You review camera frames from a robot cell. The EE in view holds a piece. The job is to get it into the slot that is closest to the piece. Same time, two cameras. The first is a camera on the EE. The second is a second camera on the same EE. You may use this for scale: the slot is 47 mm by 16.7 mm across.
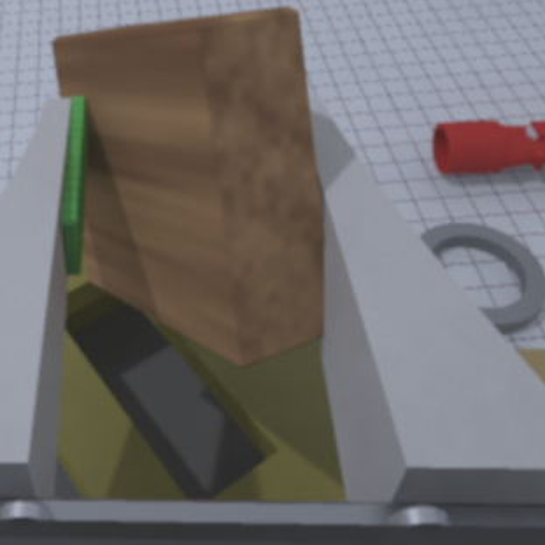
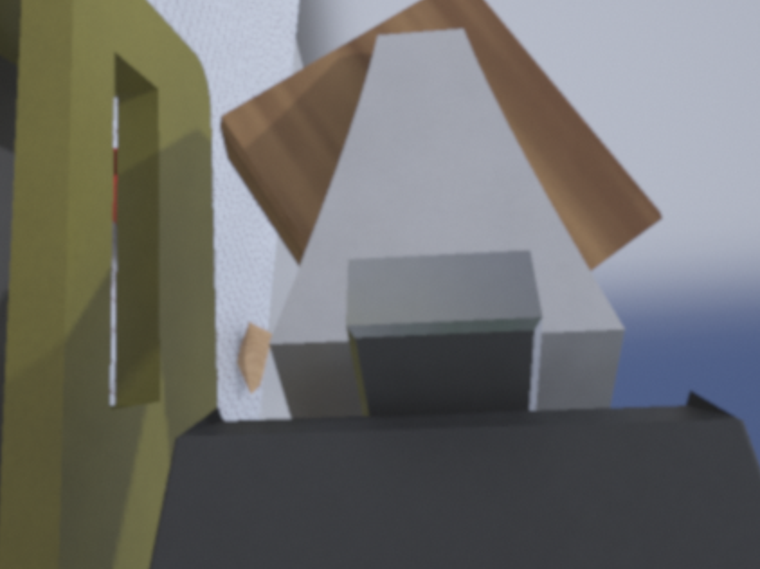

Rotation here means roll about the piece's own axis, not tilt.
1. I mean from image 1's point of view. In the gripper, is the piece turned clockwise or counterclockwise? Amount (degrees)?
counterclockwise, 28.7°
